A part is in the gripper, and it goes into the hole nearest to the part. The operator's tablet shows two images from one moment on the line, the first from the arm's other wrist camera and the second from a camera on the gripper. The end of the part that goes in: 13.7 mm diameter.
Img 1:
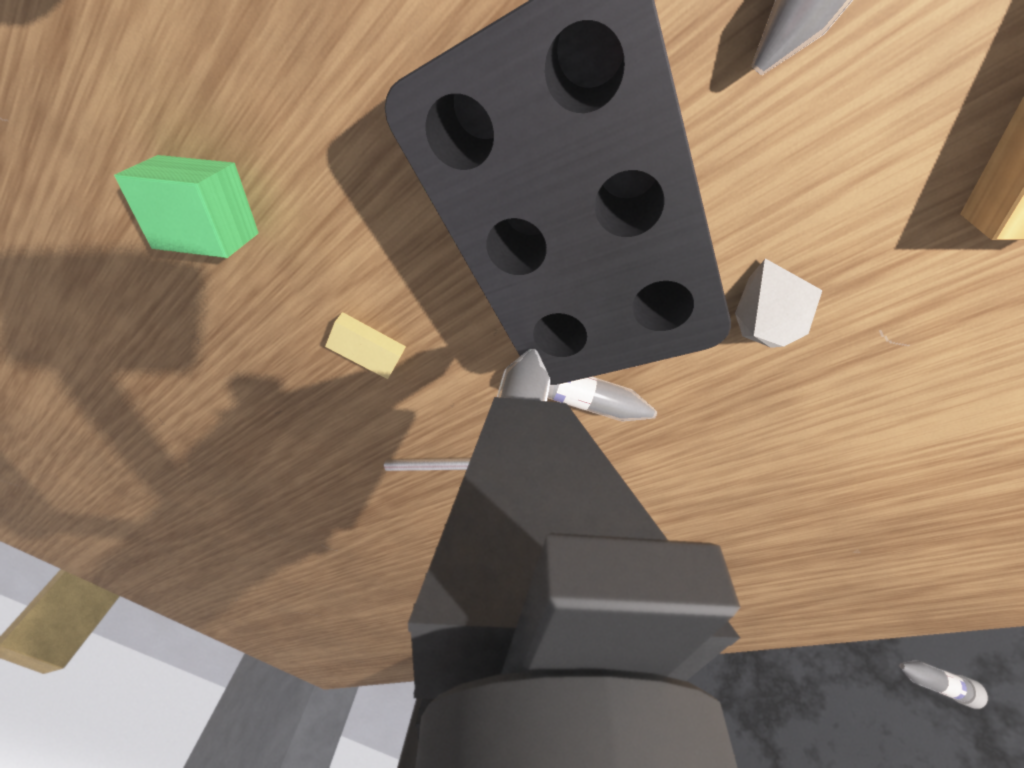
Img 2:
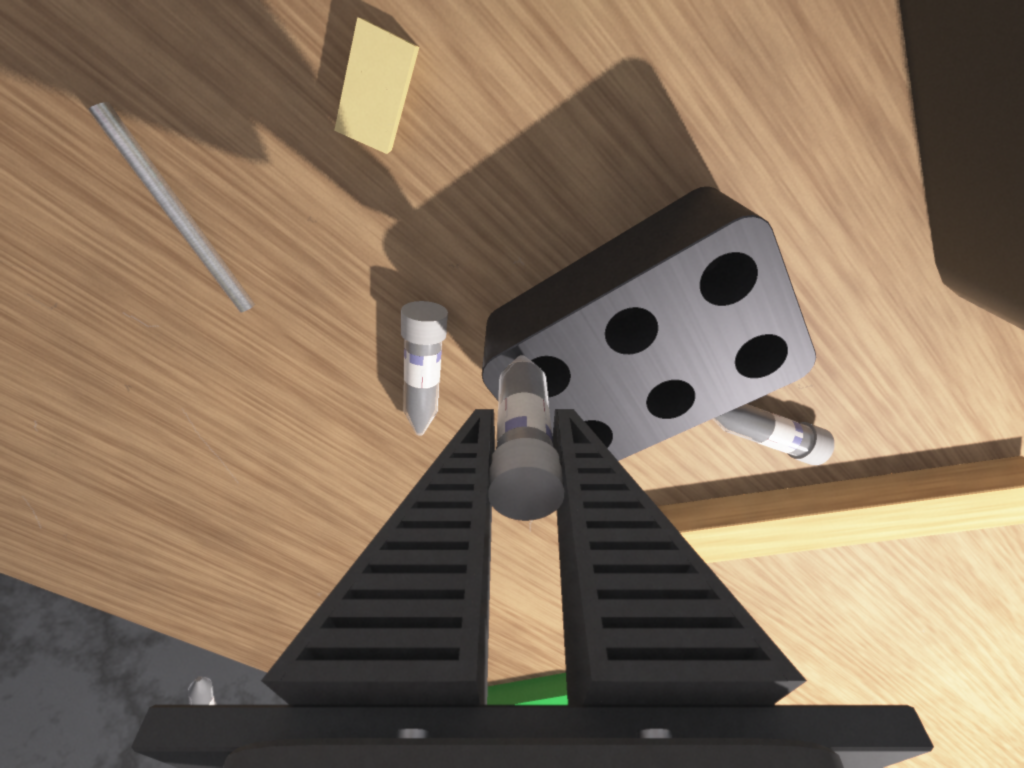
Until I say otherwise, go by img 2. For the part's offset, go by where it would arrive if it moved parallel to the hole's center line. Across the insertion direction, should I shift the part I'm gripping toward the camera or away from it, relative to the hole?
I should shift it away from the camera.
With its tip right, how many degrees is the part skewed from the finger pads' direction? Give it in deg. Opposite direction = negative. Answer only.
0
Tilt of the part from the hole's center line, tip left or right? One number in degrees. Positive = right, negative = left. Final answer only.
0
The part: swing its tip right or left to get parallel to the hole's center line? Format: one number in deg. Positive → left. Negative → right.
0
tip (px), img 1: (532, 353)
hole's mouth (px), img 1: (559, 335)
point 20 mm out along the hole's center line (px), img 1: (552, 380)
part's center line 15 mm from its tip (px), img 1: (524, 385)
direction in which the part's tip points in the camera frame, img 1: [0.17, -0.66, 0.73]
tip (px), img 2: (521, 360)
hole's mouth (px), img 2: (545, 377)
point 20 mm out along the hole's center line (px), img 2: (549, 415)
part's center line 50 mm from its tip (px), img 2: (525, 473)
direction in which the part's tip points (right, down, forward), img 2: [0.00, -0.55, 0.83]
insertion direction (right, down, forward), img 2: [0.00, -0.55, 0.83]
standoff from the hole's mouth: 1.0 mm
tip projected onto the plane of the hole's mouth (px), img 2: (521, 358)
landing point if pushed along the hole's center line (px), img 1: (532, 351)
